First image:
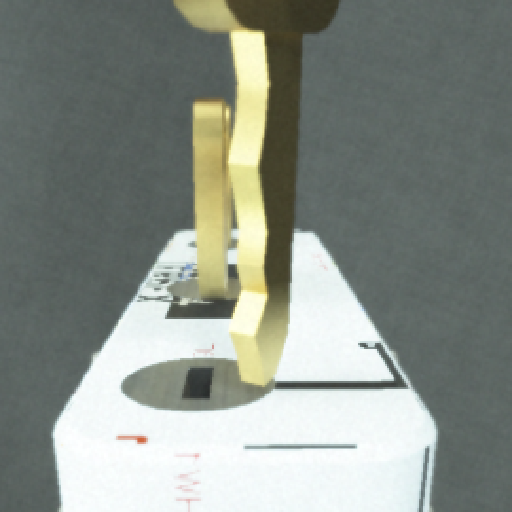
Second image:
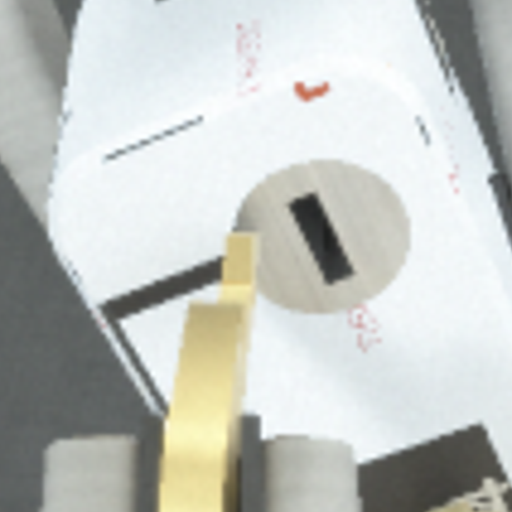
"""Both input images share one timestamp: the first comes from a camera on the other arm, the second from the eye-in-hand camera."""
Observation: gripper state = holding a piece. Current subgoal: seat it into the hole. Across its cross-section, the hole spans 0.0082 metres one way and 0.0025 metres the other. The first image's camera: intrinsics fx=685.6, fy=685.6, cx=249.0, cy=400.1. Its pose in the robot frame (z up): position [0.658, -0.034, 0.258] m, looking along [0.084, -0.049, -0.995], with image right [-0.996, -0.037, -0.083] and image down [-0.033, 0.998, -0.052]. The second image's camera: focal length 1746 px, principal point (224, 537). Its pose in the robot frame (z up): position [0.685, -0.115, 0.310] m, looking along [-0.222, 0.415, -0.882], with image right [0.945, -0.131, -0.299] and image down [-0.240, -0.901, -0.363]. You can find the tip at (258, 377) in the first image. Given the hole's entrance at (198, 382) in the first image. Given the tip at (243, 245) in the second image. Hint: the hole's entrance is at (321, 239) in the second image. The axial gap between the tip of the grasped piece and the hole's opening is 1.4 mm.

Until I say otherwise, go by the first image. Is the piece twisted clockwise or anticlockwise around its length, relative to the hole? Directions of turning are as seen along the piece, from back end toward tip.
Clockwise
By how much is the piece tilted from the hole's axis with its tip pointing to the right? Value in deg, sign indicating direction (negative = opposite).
-1
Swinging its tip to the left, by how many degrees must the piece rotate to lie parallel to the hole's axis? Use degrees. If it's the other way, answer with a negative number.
-1
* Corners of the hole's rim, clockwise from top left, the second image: (285, 202), (315, 190), (355, 274), (327, 285)
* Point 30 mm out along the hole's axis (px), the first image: (186, 3)
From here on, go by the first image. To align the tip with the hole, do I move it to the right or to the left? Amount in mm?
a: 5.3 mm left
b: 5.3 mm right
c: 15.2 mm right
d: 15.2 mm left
a
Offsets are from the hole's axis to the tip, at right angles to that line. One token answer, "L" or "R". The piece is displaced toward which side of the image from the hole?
R
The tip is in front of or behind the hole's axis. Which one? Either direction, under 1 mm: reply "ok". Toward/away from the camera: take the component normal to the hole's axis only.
In front
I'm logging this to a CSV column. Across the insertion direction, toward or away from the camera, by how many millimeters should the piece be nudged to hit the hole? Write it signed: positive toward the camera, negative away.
-2.9
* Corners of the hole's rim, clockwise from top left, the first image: (188, 367), (214, 367), (210, 399), (181, 399)
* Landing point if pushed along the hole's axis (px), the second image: (243, 235)
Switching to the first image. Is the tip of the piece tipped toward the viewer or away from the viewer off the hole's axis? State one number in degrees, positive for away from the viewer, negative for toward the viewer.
+6
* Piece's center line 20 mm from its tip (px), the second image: (226, 381)
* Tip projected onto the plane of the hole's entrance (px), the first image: (258, 393)
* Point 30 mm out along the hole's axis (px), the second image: (336, 487)
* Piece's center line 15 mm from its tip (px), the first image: (263, 200)
